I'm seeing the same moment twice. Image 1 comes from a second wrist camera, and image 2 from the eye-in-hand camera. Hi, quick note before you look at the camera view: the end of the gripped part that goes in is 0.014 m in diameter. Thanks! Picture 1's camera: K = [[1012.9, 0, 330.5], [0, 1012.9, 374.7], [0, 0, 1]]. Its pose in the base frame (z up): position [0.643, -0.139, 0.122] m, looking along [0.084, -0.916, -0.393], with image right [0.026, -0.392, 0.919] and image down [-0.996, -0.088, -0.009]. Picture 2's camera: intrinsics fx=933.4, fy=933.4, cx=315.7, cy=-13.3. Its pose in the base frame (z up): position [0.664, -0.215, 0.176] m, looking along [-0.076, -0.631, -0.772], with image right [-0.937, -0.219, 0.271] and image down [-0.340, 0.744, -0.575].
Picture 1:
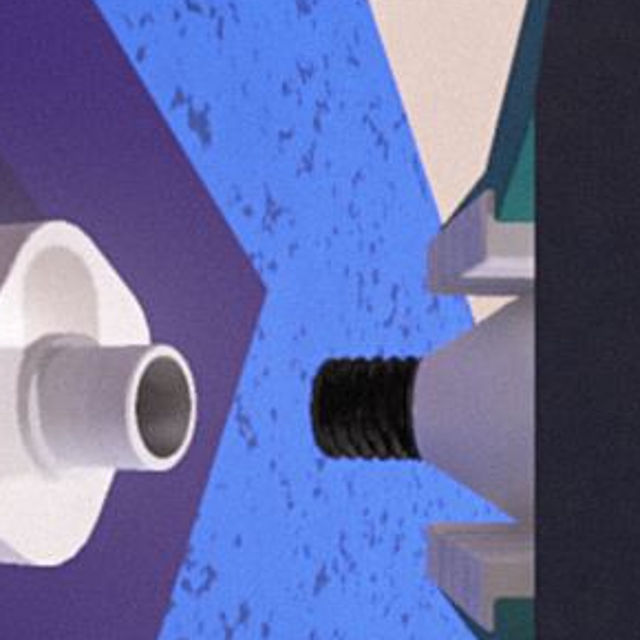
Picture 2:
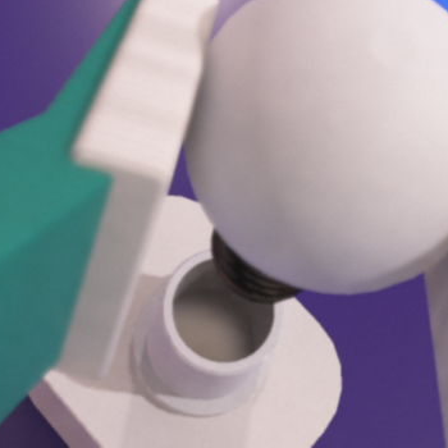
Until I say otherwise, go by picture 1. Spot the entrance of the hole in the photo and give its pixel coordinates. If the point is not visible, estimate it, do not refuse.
(164, 406)
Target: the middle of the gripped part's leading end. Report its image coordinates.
(329, 407)
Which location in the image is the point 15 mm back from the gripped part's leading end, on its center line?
(438, 408)
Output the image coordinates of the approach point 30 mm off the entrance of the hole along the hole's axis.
(360, 407)
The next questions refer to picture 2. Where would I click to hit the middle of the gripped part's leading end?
(264, 248)
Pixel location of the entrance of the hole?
(224, 308)
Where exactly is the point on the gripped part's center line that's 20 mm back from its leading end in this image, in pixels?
(308, 179)
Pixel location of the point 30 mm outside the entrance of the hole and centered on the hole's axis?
(273, 229)
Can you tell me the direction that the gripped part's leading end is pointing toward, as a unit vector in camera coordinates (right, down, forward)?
[-0.27, 0.57, 0.77]
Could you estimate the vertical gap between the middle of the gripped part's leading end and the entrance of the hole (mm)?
25.9
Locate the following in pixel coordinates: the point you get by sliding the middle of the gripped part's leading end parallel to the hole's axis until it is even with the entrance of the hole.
(223, 313)
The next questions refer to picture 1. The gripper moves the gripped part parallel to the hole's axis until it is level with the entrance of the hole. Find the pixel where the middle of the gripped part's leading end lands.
(161, 407)
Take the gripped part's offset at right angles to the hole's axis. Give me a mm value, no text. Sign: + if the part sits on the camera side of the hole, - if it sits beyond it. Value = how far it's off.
0.8
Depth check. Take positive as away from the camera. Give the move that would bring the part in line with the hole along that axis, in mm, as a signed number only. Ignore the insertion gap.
+0.8
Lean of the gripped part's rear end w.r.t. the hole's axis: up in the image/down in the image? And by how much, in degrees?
0°
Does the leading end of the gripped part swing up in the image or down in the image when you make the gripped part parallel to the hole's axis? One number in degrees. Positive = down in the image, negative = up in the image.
0
